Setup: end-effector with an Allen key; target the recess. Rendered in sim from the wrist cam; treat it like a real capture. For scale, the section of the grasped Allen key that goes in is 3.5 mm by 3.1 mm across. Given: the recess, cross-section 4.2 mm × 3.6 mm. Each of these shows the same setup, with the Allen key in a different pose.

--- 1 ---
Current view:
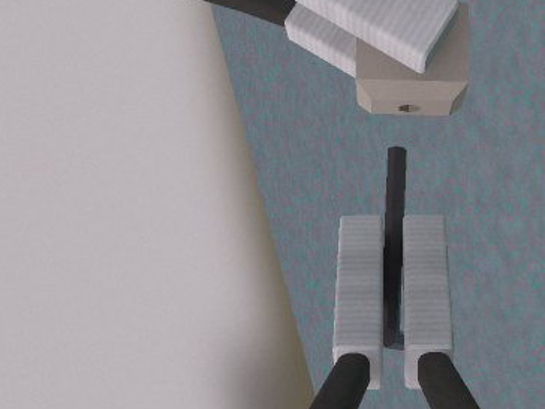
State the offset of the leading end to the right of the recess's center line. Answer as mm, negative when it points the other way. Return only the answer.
-2
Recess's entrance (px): (409, 108)

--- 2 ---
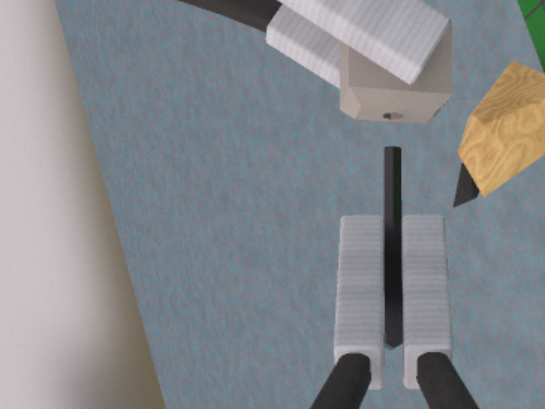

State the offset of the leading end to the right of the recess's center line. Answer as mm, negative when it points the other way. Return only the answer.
0
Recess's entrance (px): (393, 116)

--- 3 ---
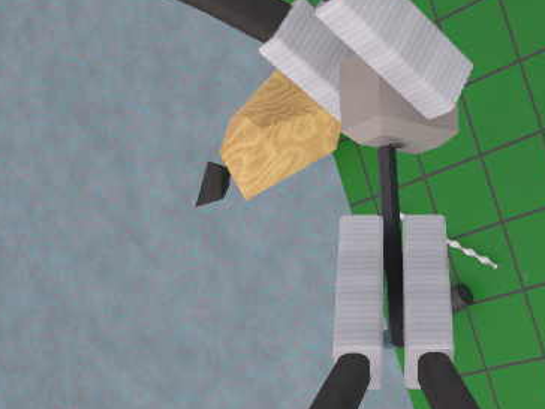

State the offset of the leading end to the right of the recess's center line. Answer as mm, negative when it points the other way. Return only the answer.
-2
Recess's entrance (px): (397, 145)

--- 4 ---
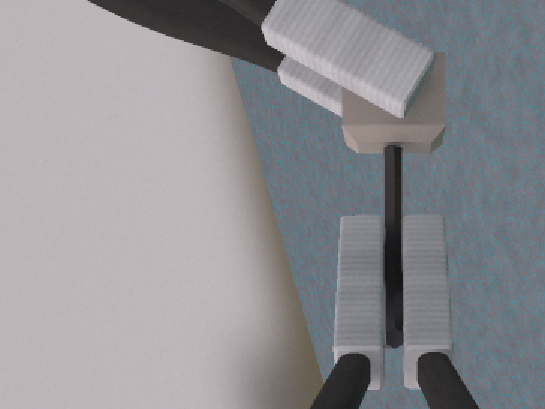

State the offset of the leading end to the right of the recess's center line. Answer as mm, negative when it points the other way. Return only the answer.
0
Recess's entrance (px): (392, 149)

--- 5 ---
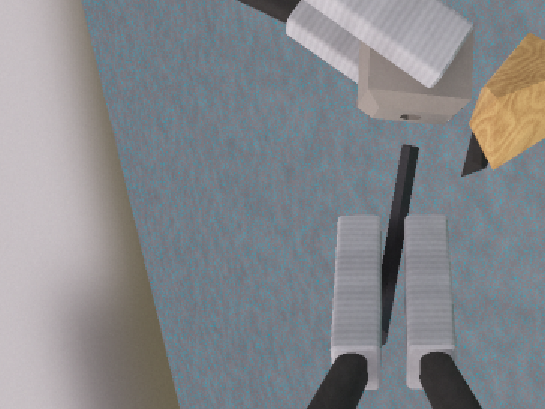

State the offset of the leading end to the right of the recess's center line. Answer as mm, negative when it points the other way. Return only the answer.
0
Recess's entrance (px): (410, 117)

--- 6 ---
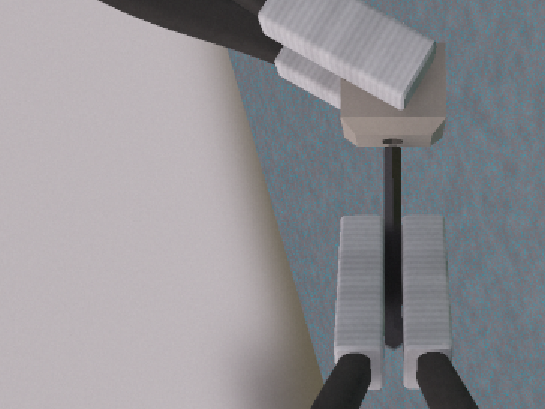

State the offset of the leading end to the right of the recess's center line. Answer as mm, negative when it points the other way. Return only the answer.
0
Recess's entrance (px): (392, 141)

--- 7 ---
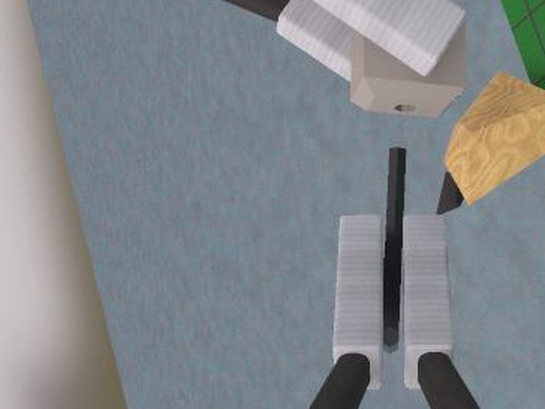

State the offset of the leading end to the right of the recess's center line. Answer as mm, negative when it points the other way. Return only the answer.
-1
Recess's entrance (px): (404, 108)

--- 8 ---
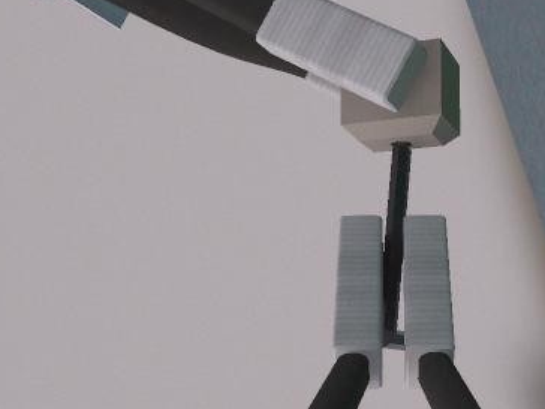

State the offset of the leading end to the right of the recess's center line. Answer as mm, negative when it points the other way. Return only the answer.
0
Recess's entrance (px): (401, 144)
